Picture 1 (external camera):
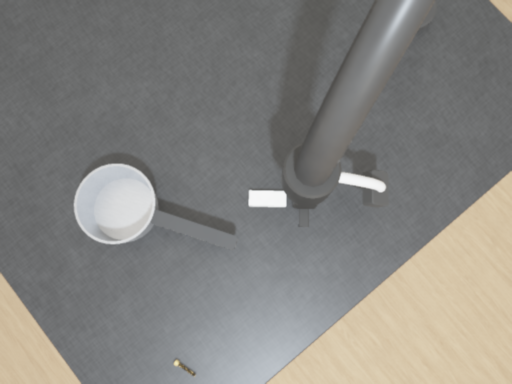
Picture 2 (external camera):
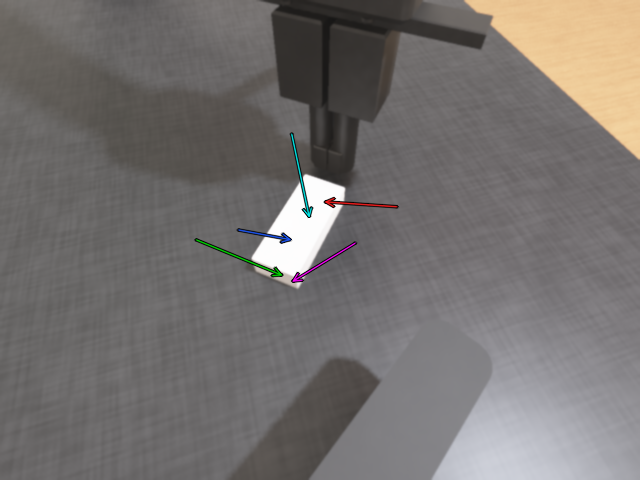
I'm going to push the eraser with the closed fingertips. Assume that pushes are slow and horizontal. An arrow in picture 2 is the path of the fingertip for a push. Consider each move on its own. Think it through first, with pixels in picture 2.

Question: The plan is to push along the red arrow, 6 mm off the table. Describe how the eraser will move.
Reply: Center of mass: (301, 228)
Path: (397, 206) to (325, 201)
Looking along the push, its line passes 19 mm right of the center of mass.
Pushing on the right turns it counterclockwise.
Answer: It slides, and turns counterclockwise by about 30° (seen from above).

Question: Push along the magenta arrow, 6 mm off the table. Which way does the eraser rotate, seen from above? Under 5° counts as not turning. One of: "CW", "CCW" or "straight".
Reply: Center of mass: (301, 228)
Path: (355, 243) to (293, 280)
Looking along the push, its line passes 23 mm left of the center of mass.
Pushing on the left turns it clockwise.
Answer: CW
